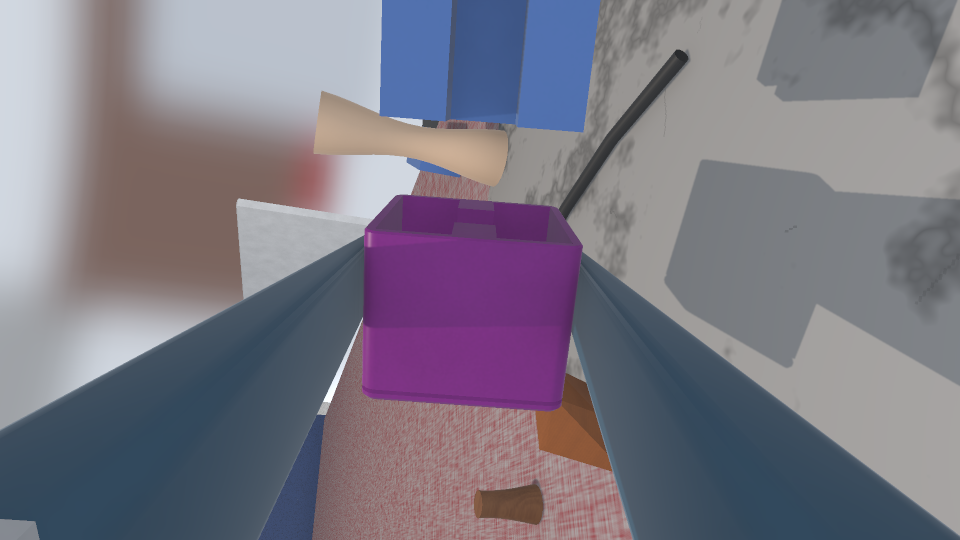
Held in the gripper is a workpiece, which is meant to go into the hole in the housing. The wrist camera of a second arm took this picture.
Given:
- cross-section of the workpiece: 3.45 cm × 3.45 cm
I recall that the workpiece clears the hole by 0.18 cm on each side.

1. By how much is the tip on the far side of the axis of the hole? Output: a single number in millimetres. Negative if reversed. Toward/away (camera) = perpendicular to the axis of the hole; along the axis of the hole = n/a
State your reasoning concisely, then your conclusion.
Tip at (483, 120), hole at (475, 216)
Gap along the axis ≈ 21.1 mm
Pushed straight in, it lands at (475, 224)
Its miss has a component of 8.0 px towards the camera
Scale that way ≈ 0.96 px/mm
Offset = 8.0 / 0.96 = 8.3 mm
Answer: -8.3
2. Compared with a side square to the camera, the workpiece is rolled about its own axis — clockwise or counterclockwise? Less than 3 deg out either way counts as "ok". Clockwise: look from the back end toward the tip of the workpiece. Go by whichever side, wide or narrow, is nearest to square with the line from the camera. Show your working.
Across its tip, its midline runs from (397, 113) to (570, 127)
Square to the camera, that would run from (396, 113) to (569, 127)
So it's rolled about 1° clockwise
Answer: ok
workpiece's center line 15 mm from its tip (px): (489, 39)
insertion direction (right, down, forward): [-0.08, 0.95, 0.30]
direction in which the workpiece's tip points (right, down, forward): [-0.08, 0.95, 0.30]
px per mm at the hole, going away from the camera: 0.9
